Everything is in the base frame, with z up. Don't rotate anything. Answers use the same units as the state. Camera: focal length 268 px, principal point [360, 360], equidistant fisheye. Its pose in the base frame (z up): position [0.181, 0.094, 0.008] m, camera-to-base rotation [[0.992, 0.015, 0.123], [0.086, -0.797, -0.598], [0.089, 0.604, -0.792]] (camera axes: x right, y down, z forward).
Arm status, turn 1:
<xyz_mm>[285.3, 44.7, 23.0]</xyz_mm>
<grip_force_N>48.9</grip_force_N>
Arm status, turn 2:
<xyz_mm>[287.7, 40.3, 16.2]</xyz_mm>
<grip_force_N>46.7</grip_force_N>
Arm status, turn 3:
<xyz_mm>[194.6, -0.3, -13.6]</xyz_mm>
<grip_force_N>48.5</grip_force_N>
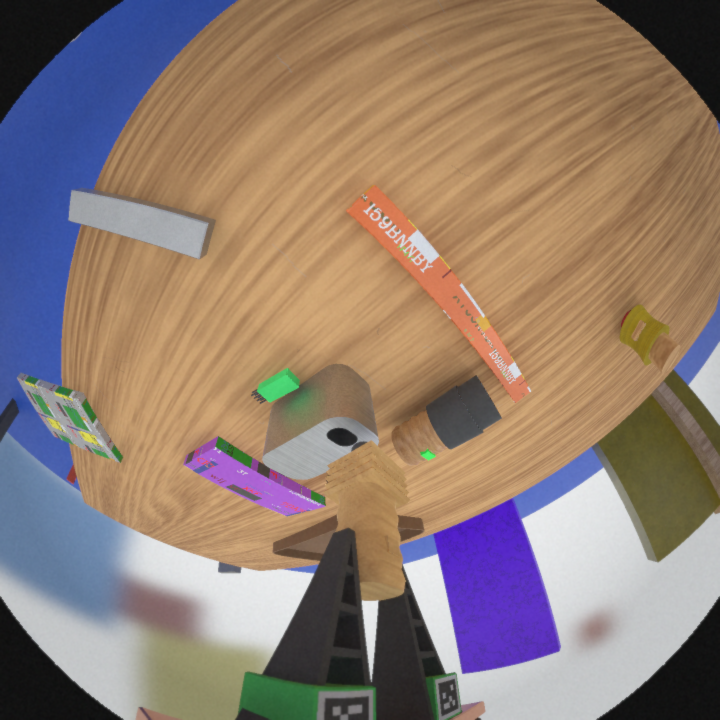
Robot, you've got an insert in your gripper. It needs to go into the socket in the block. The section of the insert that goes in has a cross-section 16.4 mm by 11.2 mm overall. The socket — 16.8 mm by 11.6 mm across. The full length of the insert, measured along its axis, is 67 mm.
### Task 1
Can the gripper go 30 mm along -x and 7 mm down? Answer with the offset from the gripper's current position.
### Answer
[-30.0, 0.0, -7.0]

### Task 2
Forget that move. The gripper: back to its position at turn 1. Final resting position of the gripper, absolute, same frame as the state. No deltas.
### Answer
[285.3, 44.7, 23.0]

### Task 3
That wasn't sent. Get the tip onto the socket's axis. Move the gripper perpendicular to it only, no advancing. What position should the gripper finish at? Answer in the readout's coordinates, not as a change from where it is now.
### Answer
[183.4, 1.8, -13.6]
